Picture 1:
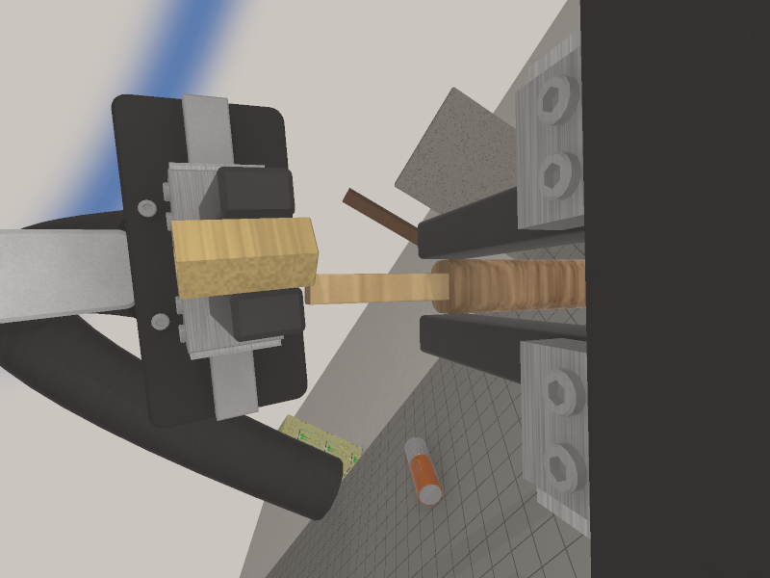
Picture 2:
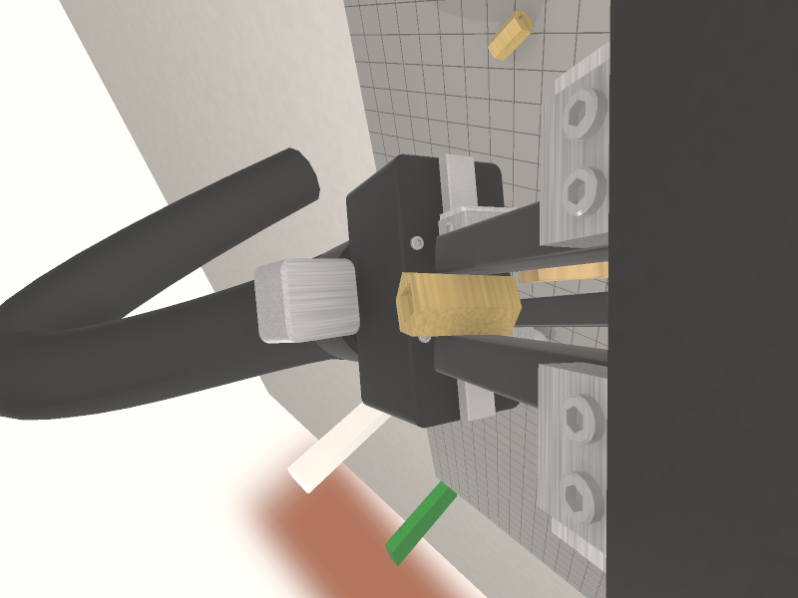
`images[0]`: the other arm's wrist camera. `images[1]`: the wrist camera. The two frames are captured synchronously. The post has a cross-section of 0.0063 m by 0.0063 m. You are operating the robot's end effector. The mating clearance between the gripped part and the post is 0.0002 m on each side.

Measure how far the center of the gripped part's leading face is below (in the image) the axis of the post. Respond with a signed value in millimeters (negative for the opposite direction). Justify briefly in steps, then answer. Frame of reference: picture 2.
Leading end at (503, 304), post at (527, 267)
Gap along the axis ≈ 1.3 mm
Pushed straight on, it lands at (508, 304)
Its miss has a component of 35.4 px down in the image
Scale that way ≈ 4.53 px/mm
Offset = 35.4 / 4.53 = 7.8 mm
So: 7.8
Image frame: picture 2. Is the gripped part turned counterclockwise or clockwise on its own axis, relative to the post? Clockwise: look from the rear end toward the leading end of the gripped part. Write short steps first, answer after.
Across its leading end, its midline runs from (496, 277) to (510, 333)
Matched to the post, that would run from (503, 273) to (504, 335)
So it's rolled about 23° counterclockwise
So: Counterclockwise
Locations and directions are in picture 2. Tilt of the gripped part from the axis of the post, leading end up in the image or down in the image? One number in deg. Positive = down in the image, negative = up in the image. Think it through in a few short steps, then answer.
Leading end at (503, 304)
20 mm back along its center line: (421, 303)
If it were straight, that would be at (426, 310)
The difference has a component of 7.4 px up in the image
At about 4.76 px/mm, that's 7.4 / 4.76 = 1.6 mm
Its rear end leans asin(1.6 / 20) = 5° that way, so its leading end points down in the image
So: 5
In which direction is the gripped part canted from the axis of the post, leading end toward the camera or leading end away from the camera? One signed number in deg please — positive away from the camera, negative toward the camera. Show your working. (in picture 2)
Leading end at (503, 304)
20 mm back along its center line: (421, 303)
If it were straight, that would be at (426, 310)
The difference has a component of 4.8 px away from the camera
At about 2.26 px/mm, that's 4.8 / 2.26 = 2.1 mm
Its rear end leans asin(2.1 / 20) = 6° that way, so its leading end points toward the camera
So: -6
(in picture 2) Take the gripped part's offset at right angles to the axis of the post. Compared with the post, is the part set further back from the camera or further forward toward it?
Further back
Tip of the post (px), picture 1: (307, 289)
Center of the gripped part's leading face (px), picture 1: (307, 251)
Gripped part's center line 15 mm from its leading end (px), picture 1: (226, 256)
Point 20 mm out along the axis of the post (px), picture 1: (205, 291)
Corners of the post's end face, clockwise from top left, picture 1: (304, 275), (309, 274), (310, 304), (304, 304)
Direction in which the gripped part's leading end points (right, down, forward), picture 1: [0.89, -0.10, 0.45]
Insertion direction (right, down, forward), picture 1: [0.93, -0.02, 0.36]
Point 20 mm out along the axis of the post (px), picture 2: (446, 270)
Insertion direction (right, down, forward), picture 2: [0.90, -0.06, 0.42]
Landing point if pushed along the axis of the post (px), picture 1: (313, 251)
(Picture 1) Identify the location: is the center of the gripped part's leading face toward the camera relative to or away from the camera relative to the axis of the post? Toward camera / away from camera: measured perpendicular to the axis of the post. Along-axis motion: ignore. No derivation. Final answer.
Toward
